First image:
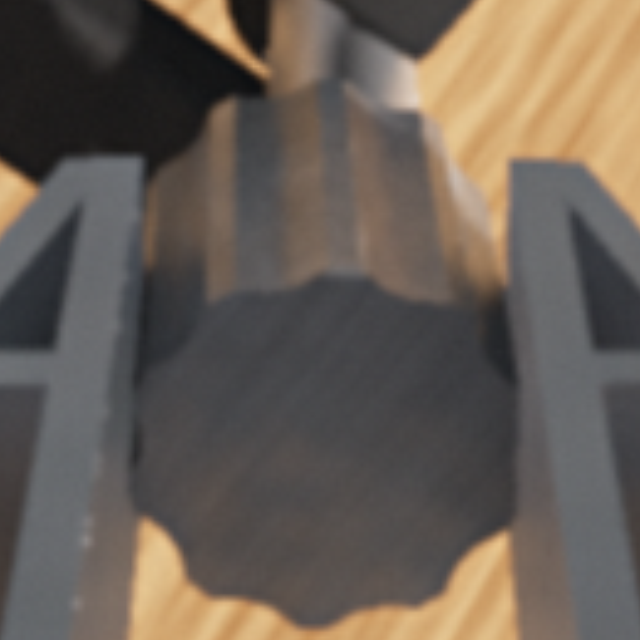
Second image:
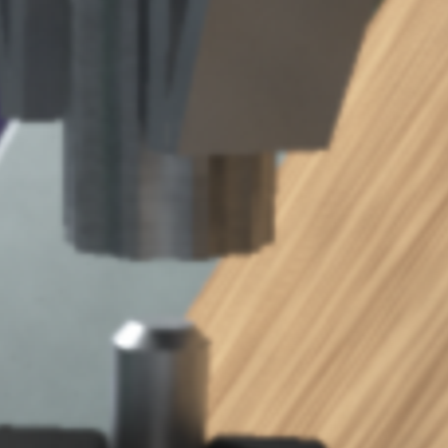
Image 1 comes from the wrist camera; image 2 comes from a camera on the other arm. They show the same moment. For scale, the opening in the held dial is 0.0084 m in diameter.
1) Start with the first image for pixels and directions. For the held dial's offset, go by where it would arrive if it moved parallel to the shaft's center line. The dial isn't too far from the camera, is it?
No, it isn't.
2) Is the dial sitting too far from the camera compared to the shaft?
No
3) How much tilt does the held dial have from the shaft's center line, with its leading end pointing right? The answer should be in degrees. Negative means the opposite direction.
-1
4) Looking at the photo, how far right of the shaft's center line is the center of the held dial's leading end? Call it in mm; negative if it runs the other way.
-1.5
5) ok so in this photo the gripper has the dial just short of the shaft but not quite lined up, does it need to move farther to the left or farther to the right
farther to the right
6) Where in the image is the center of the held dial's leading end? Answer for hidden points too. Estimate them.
(315, 240)
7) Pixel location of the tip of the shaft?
(346, 190)
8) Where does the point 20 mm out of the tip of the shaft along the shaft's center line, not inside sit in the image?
(353, 396)
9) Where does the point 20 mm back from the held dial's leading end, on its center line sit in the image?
(328, 450)
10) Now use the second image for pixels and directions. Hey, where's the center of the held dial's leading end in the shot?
(169, 240)
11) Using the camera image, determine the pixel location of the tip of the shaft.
(162, 321)
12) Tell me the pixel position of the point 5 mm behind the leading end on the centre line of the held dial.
(169, 178)
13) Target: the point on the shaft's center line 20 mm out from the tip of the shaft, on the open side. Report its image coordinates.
(172, 75)
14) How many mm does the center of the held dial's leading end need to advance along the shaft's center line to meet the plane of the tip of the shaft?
7.0 mm
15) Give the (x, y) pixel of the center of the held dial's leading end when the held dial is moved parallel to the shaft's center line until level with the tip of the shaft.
(166, 327)
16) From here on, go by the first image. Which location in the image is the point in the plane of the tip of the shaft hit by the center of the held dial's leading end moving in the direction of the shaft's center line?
(315, 175)
